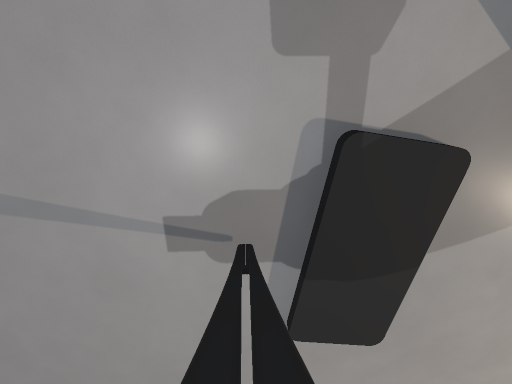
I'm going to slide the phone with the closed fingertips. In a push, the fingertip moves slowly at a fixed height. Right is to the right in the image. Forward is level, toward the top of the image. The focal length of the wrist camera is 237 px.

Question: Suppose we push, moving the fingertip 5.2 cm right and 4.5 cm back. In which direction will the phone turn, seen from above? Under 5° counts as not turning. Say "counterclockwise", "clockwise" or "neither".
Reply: counterclockwise
